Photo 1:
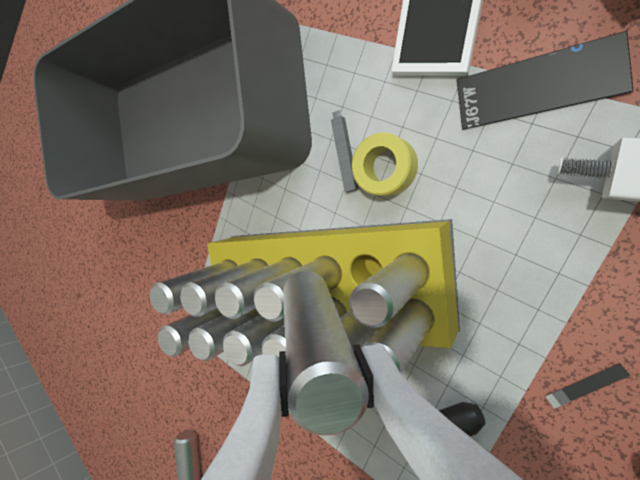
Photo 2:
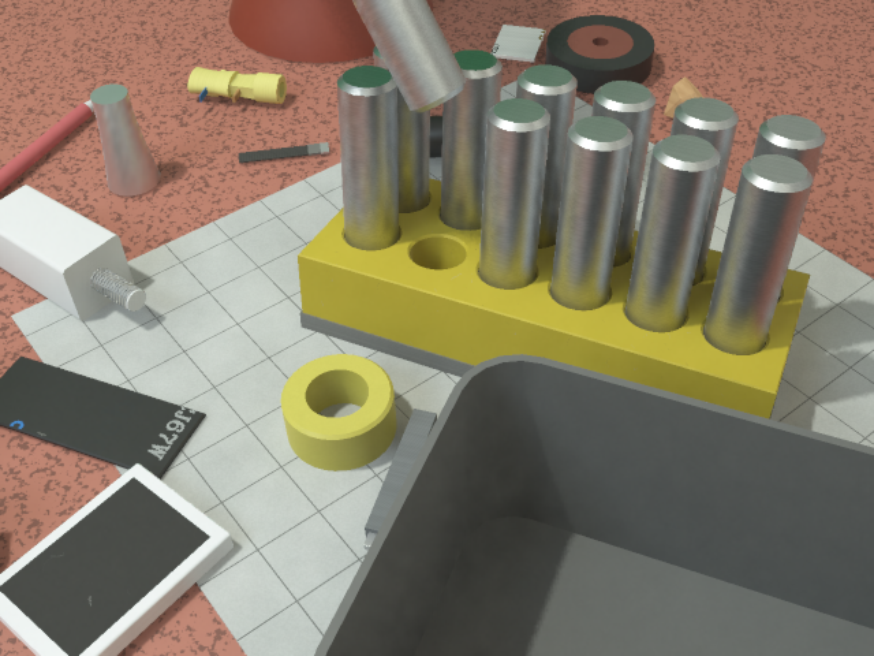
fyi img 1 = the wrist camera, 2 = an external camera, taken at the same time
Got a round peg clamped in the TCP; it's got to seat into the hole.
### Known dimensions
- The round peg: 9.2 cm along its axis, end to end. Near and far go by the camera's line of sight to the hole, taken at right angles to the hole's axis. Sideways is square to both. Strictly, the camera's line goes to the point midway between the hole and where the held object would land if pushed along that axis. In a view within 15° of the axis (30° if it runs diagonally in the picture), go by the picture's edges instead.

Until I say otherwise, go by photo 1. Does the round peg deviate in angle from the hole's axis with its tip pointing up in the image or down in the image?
up
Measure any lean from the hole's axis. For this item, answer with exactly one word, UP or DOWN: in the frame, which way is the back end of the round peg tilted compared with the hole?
DOWN
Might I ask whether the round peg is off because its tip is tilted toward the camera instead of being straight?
No
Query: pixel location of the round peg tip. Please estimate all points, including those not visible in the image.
(305, 290)
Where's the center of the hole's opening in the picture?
(365, 271)
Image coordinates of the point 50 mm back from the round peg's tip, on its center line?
(314, 334)
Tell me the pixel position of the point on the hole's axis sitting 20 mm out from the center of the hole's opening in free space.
(352, 280)
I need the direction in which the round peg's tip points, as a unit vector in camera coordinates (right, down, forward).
[-0.09, -0.19, 0.98]
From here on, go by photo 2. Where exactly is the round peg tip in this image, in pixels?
(440, 100)
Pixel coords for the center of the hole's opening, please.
(438, 251)
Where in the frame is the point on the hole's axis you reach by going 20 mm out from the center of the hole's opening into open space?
(439, 207)
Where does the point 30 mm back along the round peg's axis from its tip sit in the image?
(397, 17)
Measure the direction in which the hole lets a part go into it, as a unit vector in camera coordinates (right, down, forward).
[-0.02, 0.77, 0.64]
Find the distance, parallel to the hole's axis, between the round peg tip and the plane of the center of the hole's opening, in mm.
67.5 mm
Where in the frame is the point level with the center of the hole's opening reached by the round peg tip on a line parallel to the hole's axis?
(437, 264)
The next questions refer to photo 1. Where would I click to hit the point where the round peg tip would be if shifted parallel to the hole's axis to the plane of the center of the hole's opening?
(359, 260)
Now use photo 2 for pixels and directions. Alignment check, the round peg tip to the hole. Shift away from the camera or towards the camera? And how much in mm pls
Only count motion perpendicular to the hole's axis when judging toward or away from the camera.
away, 8.2 mm
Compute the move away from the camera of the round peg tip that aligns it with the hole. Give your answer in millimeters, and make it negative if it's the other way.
8.2
